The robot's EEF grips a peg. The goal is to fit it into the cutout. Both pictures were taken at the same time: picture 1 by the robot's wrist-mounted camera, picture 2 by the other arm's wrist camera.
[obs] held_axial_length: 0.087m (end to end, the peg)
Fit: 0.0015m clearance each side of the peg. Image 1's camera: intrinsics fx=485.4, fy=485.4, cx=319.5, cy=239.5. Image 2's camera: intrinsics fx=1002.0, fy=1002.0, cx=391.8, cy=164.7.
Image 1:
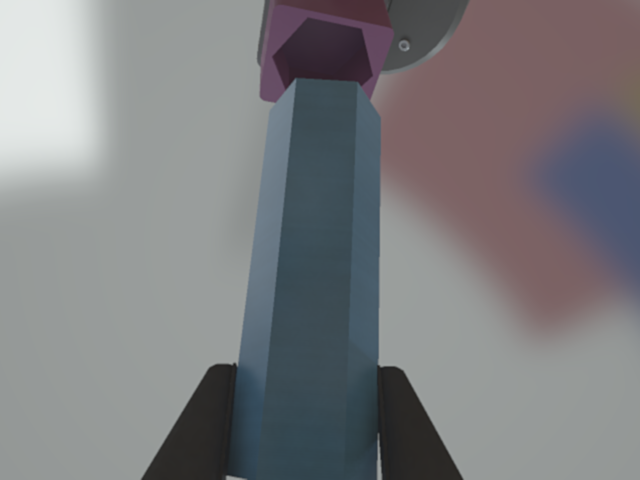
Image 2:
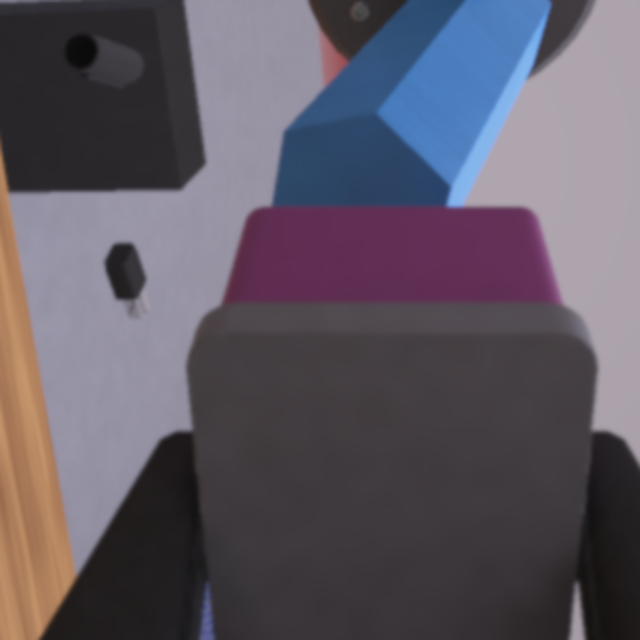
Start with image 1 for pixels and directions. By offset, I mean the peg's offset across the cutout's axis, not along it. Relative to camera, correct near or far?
Far
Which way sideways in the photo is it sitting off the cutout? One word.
left
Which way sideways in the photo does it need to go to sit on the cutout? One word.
right
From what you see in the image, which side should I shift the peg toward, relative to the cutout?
The right
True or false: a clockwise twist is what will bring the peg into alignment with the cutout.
True
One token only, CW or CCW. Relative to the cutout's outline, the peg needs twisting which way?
CW
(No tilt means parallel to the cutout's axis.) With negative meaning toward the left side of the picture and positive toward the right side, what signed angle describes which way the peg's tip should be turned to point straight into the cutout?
-8°
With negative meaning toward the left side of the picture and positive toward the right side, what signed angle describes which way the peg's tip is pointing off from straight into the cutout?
+8°
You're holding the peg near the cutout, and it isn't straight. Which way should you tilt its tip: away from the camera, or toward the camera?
away
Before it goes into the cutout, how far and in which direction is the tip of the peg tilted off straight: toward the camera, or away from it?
15° toward the camera
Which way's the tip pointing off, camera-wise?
Toward the camera.
